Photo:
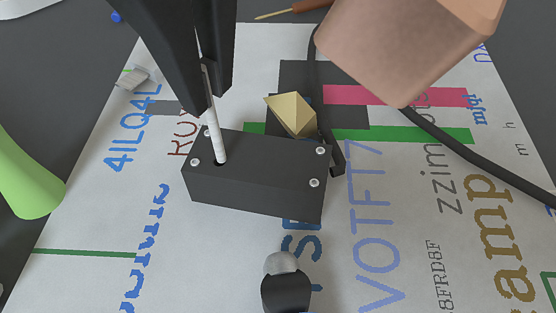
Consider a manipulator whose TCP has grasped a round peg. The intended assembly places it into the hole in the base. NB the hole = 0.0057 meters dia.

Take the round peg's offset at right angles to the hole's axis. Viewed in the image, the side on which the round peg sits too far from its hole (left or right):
Right
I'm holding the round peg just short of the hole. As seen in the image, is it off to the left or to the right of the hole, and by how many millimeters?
To the right, 1.3 mm
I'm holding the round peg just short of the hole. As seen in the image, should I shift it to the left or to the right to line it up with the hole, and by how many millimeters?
To the left, 1.3 mm
